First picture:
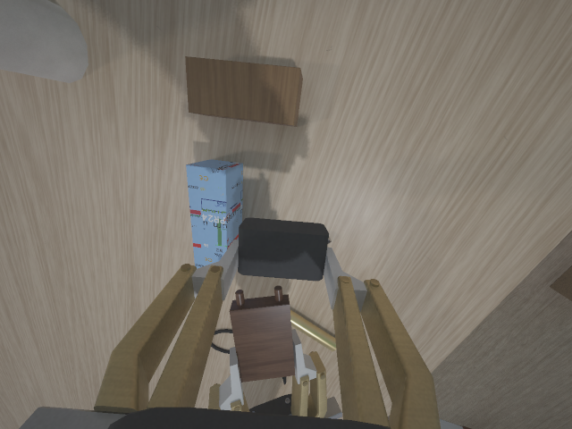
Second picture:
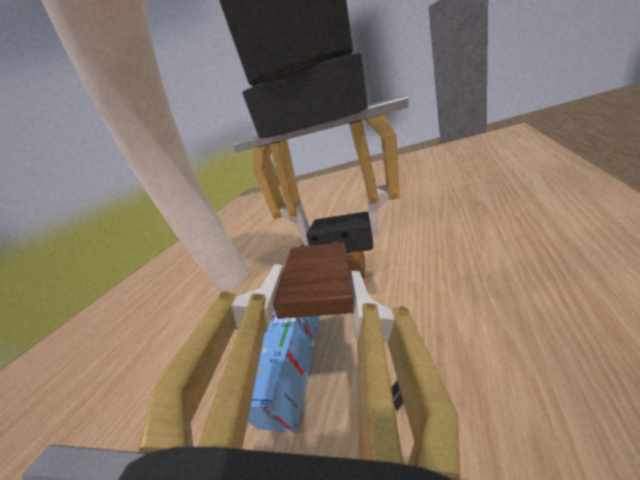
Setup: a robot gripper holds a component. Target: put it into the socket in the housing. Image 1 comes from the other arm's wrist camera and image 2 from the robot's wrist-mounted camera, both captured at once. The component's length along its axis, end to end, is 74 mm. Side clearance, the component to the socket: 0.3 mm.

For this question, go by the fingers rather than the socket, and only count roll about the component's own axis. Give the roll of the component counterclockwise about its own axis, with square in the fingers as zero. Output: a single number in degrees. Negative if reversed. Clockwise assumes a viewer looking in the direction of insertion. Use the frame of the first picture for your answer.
12

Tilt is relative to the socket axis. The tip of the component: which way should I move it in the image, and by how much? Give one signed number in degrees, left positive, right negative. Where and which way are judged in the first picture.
-9°

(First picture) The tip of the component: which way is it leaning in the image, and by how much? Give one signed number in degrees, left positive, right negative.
9°

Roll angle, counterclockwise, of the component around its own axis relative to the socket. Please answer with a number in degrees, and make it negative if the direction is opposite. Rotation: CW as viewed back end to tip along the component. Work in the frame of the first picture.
-5

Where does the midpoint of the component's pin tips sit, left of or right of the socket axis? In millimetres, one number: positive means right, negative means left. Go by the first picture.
-7
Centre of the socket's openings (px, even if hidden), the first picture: x=269, y=273
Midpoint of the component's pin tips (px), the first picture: x=258, y=289
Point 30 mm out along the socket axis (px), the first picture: x=267, y=310
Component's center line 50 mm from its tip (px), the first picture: x=265, y=347
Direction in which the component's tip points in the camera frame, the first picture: [-0.07, -0.97, -0.24]
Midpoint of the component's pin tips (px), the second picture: x=318, y=245
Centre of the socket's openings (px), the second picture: x=329, y=237
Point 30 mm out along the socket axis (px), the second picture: x=323, y=255
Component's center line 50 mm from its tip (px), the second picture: x=315, y=281
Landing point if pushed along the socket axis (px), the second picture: x=321, y=238
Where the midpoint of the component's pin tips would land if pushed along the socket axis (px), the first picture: x=259, y=272
